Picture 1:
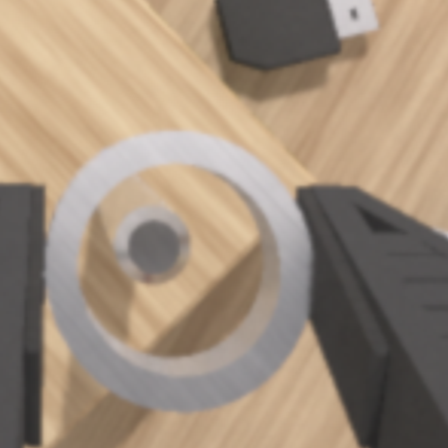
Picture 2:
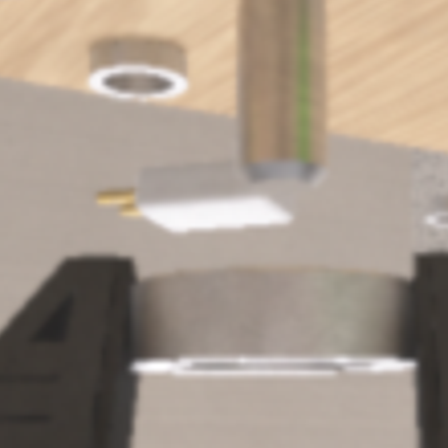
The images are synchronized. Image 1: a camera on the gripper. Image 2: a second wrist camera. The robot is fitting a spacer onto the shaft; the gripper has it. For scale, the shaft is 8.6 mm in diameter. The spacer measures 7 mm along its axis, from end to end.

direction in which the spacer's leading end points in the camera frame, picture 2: [-0.01, -0.97, 0.24]
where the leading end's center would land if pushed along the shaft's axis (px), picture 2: (275, 188)
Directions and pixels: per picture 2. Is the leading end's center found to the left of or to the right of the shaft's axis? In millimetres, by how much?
left, 0.6 mm
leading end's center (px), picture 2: (274, 283)
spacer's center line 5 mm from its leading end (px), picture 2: (274, 340)
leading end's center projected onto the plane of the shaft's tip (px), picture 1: (159, 243)
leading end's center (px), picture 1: (169, 257)
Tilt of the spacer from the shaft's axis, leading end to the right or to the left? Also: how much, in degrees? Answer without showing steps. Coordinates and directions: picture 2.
0°
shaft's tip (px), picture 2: (281, 187)
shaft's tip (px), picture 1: (154, 247)
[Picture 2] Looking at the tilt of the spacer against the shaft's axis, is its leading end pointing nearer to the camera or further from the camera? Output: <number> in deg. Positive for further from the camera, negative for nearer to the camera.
-3
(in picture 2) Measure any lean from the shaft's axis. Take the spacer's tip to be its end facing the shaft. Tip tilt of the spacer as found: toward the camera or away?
As found, the tip is tilted 3° toward the camera.
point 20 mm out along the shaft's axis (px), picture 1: (178, 285)
